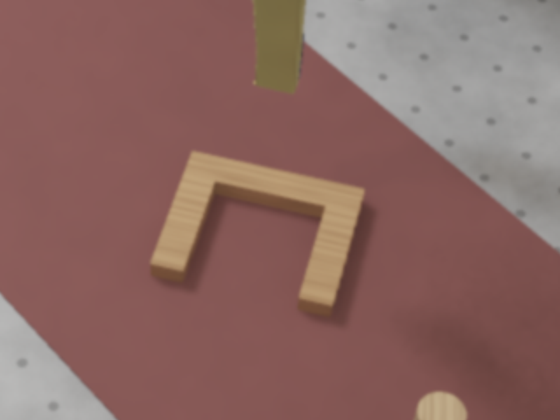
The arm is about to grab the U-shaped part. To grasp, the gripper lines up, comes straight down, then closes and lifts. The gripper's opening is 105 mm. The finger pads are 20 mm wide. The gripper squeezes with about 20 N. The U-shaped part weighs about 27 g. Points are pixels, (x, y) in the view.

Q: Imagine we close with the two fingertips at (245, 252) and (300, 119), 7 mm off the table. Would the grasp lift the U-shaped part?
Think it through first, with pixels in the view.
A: Way in: clear.
The fingers overlap it by 4 mm from their tips.
Width at the pads: 18 mm
Once gripped, the pads press on it head-on.
Weight: about 27 g
Center of mass: (263, 219), 24 mm horizontally from the middle of where it's gripped
The pads can hold that.
Answer: Yes
